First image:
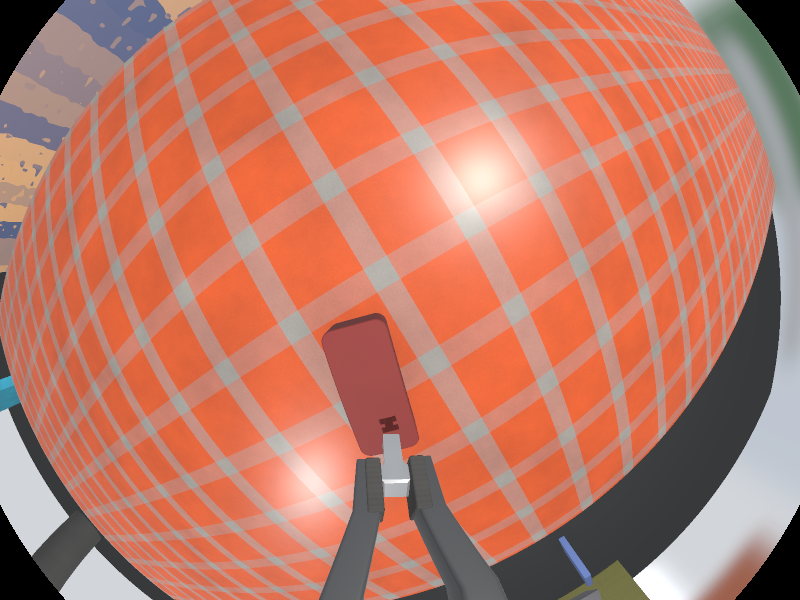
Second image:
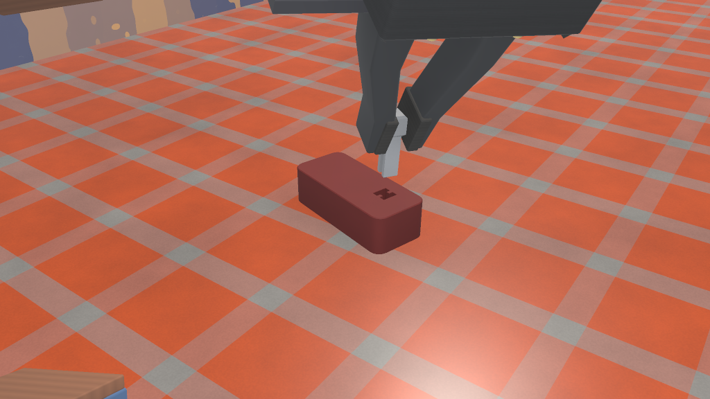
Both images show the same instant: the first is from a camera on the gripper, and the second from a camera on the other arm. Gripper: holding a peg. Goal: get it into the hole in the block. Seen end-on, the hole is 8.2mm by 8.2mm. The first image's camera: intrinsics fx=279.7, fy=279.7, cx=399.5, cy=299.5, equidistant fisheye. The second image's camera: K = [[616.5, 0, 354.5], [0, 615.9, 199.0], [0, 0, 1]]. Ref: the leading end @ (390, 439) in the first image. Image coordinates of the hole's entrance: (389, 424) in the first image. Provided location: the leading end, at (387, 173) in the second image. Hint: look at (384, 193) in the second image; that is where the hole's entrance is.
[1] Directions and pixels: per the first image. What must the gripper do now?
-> Swing the peg's tail end 4° towards the camera, pivoting on its leading end. Turn it 17° counterclockwise, as seen from its tail end. Move the peg 1.2 mm towards the camera. Then push it straight in.
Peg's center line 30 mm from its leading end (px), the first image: (395, 487)
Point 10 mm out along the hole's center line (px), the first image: (389, 435)
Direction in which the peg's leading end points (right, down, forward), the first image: [-0.08, -0.17, 0.98]
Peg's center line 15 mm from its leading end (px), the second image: (389, 145)
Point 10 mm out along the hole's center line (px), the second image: (385, 175)
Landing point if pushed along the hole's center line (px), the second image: (386, 194)
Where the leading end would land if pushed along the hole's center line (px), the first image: (389, 426)
